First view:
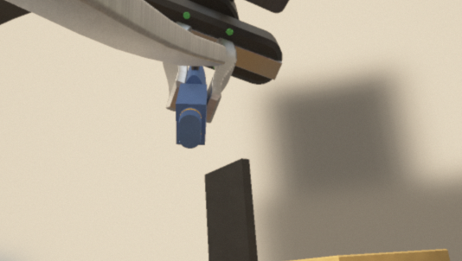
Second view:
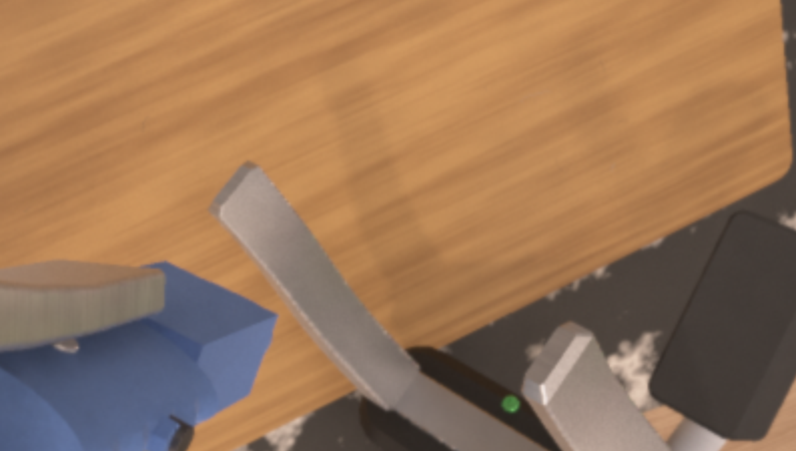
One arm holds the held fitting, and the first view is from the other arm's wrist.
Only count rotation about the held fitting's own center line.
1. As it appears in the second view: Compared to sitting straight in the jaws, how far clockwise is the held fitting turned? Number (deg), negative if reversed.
19
